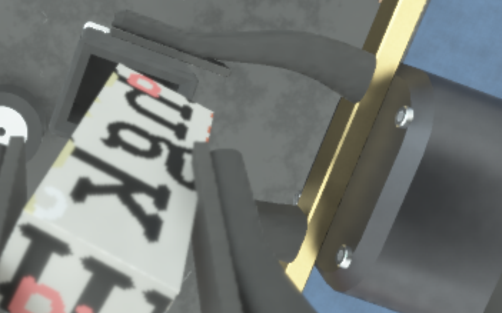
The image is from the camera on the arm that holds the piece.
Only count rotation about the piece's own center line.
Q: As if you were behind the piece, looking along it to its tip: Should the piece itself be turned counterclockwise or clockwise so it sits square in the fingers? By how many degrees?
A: 23.0° counterclockwise
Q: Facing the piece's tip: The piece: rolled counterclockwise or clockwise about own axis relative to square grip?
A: counterclockwise
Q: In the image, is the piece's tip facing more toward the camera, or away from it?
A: away
